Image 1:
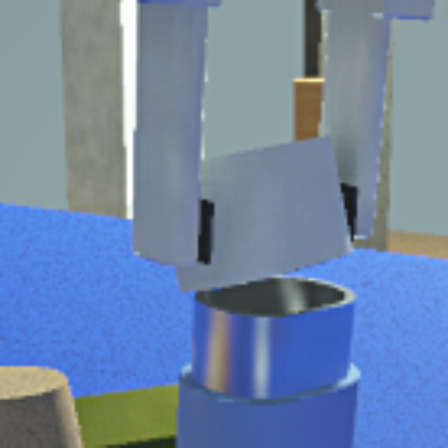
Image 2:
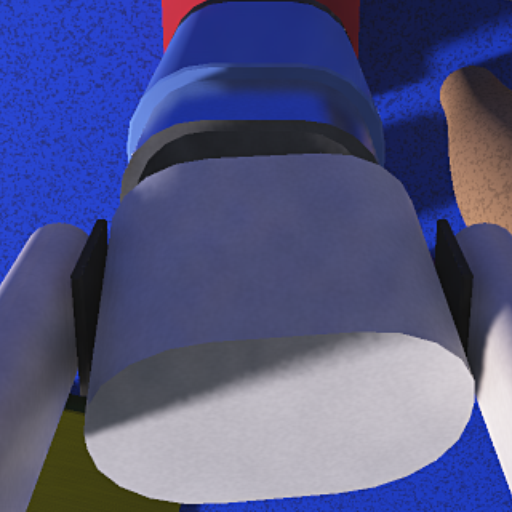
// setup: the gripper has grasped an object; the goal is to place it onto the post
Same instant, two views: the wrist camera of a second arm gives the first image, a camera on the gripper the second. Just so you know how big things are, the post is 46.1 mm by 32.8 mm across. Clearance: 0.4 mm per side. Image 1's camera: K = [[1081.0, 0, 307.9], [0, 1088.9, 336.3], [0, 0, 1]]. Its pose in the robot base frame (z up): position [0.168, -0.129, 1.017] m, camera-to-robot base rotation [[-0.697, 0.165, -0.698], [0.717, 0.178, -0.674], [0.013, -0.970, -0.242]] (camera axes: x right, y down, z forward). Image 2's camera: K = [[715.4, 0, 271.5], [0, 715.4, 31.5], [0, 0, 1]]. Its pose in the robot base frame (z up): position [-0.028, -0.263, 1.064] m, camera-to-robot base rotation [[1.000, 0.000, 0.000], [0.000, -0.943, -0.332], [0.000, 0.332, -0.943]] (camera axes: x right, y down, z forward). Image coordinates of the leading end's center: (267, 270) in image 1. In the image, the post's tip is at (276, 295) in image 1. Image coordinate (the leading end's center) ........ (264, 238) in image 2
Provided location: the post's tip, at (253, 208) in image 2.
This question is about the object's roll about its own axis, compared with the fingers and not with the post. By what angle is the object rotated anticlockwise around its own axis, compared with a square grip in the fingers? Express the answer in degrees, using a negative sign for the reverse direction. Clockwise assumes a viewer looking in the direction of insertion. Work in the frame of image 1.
-1
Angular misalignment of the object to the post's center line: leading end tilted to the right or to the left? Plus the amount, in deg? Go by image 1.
right, 15°
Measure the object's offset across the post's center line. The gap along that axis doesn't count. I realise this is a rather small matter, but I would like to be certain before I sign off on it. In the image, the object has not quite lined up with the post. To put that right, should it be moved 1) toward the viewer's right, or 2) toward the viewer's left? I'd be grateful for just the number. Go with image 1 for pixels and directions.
1
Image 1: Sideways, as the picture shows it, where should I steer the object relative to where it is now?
Further right
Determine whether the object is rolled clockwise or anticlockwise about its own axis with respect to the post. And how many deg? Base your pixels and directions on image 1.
0°
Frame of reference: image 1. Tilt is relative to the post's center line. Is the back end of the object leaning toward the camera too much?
No
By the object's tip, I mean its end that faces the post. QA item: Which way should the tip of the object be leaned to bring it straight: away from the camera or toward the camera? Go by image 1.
The tip should be leaned 9° away from the camera.
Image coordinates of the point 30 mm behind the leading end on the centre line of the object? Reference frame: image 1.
(244, 158)
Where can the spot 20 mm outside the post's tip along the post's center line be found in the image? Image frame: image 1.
(281, 221)
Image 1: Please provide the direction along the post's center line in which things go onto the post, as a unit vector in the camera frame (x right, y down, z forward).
[-0.07, 0.95, 0.30]
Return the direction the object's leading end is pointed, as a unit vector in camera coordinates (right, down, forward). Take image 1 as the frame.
[0.20, 0.97, 0.15]
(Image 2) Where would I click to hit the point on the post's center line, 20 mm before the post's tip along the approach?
(250, 275)
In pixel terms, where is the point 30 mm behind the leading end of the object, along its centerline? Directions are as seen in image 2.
(282, 416)
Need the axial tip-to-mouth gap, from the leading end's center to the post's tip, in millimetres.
6 mm
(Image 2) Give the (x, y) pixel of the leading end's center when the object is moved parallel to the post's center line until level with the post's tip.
(264, 218)
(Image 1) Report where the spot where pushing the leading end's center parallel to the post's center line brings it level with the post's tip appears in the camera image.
(266, 294)
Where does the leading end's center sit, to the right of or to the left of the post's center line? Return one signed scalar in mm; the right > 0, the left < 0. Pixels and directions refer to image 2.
+2
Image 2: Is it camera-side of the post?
No.
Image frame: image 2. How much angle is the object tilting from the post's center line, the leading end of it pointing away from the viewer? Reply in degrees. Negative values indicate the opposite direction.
-17
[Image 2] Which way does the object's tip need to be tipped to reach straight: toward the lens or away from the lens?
Away from the lens, by 17°.
